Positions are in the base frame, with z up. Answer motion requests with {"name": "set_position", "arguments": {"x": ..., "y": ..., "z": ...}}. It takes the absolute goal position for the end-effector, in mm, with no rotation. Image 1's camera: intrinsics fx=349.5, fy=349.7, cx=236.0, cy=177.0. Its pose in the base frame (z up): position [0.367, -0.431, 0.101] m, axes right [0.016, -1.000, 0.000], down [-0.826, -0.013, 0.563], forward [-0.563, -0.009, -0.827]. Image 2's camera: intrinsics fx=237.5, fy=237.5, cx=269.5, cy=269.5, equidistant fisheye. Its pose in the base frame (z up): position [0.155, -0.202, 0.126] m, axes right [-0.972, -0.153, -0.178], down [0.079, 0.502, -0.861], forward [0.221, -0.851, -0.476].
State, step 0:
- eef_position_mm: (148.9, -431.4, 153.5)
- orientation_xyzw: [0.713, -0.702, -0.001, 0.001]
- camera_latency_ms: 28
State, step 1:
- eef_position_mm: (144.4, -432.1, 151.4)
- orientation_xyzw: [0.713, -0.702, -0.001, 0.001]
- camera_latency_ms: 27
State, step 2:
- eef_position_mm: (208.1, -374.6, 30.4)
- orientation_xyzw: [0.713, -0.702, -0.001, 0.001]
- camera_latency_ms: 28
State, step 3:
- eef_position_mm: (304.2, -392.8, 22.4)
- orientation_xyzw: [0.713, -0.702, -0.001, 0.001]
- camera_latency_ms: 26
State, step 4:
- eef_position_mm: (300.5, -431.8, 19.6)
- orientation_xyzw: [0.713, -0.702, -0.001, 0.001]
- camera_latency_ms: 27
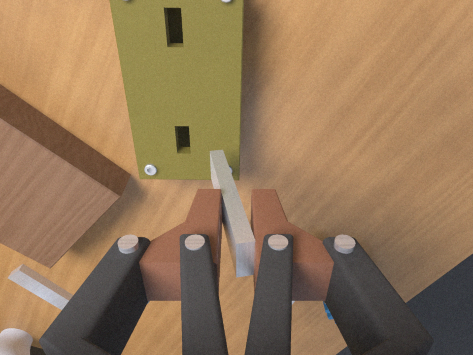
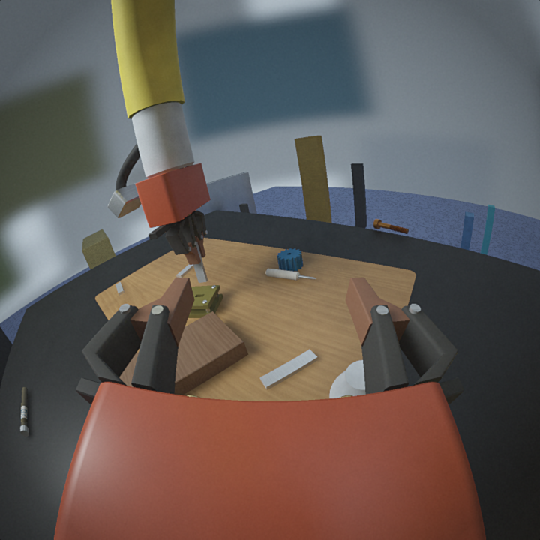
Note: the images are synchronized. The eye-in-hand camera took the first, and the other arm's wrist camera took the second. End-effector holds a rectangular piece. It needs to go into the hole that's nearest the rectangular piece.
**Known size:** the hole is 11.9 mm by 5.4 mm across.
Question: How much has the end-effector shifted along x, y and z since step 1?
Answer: (156.1, 0.3, -131.8)
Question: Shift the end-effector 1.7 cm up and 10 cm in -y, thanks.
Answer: {"name": "set_position", "arguments": {"x": 300.5, "y": -531.8, "z": 36.6}}
